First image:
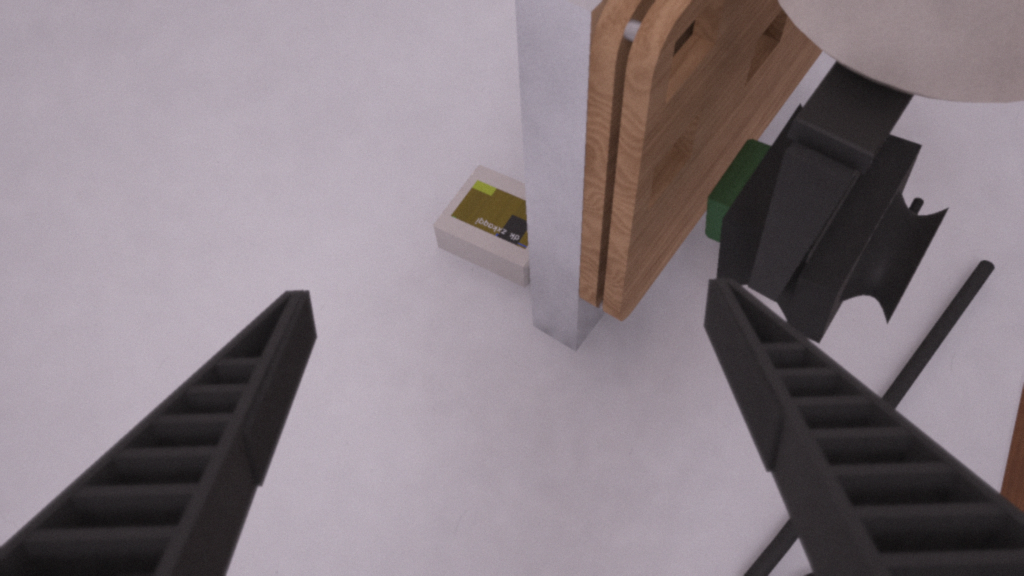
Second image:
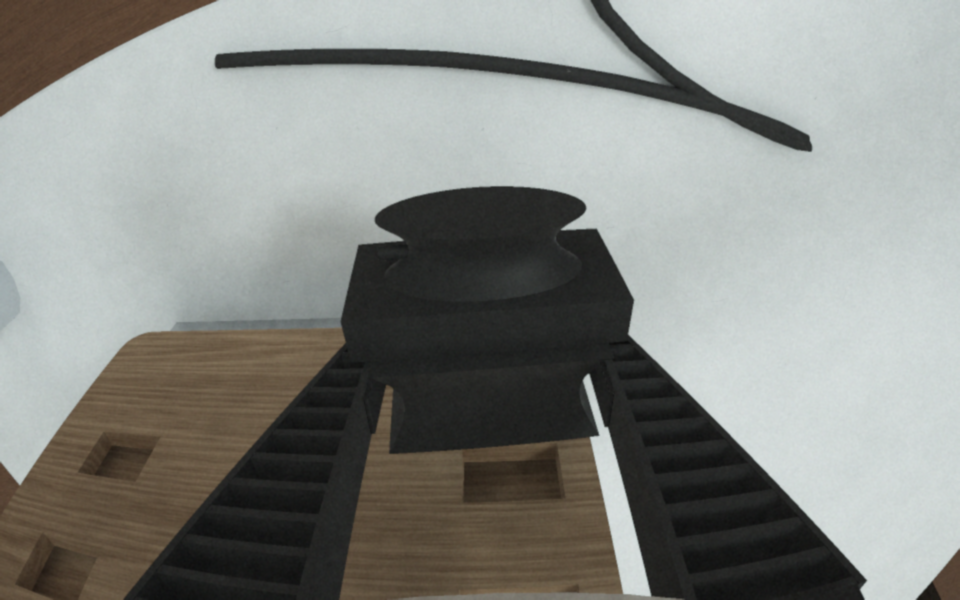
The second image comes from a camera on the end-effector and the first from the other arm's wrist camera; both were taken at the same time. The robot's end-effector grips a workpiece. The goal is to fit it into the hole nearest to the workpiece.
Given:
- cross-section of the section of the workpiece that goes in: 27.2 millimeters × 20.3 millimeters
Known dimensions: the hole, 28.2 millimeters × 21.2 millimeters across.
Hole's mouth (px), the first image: [673, 162]
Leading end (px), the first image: [725, 187]
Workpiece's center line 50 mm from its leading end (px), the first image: [881, 250]
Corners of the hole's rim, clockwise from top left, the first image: [700, 111], [690, 156], [647, 212], [654, 169]
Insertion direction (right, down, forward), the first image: [-0.81, -0.48, 0.34]
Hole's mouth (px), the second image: [511, 471]
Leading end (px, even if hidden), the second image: [489, 413]
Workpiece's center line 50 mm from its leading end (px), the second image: [482, 255]
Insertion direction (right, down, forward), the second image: [0.02, 0.85, 0.53]
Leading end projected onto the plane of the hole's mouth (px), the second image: [490, 454]
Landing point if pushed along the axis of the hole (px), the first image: [680, 165]

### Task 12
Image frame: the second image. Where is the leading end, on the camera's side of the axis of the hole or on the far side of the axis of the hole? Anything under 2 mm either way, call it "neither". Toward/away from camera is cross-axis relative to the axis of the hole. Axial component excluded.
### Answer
Far side

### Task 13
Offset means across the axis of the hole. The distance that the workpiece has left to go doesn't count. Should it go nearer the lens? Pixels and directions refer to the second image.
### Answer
Yes

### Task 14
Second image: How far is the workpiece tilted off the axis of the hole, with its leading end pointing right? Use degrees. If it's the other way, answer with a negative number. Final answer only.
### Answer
0

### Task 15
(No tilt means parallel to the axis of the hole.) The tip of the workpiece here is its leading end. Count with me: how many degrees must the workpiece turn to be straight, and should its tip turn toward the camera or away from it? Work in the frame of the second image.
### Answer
6 degrees, toward the camera.

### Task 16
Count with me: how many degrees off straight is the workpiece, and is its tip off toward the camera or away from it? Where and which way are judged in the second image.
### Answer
6 degrees, away from the camera.

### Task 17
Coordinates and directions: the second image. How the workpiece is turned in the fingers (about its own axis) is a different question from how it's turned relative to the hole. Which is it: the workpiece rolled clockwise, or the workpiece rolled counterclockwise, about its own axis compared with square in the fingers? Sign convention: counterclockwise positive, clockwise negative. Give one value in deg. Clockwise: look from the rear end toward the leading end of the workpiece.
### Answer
4

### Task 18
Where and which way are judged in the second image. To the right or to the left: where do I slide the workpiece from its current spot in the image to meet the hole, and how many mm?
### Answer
To the right, 6.0 mm

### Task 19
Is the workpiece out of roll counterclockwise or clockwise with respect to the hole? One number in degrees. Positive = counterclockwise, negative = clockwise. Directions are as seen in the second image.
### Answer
4

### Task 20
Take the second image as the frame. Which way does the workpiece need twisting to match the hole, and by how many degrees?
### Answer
Clockwise, 4°
